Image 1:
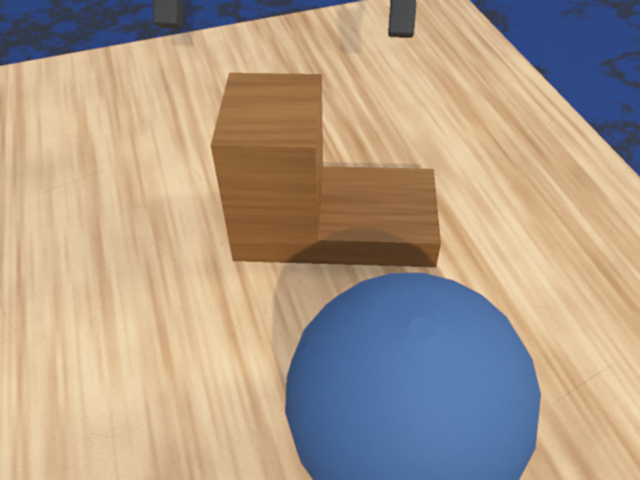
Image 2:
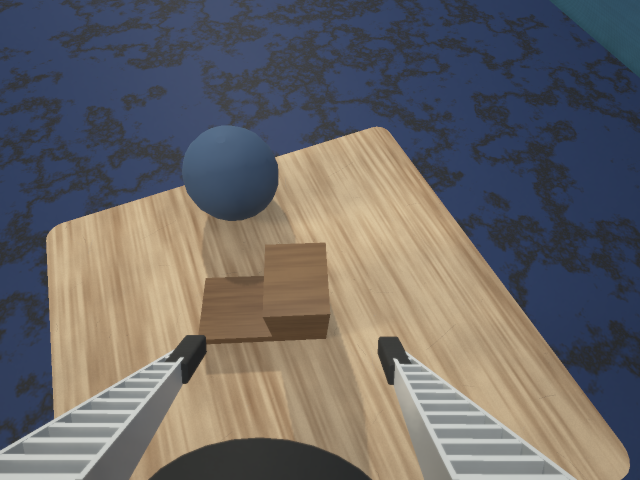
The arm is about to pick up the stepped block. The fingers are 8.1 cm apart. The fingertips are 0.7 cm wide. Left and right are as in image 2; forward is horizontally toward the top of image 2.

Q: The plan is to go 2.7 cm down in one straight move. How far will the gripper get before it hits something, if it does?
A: All the way
